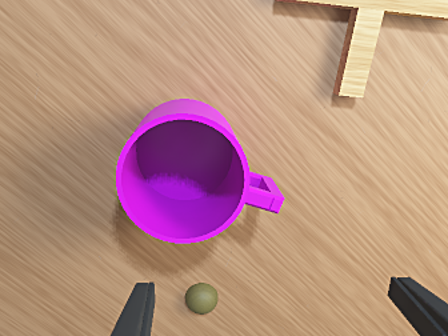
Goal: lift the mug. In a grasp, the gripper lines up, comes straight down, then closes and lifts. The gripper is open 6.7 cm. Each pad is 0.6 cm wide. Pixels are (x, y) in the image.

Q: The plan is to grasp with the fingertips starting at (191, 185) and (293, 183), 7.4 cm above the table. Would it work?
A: Yes.
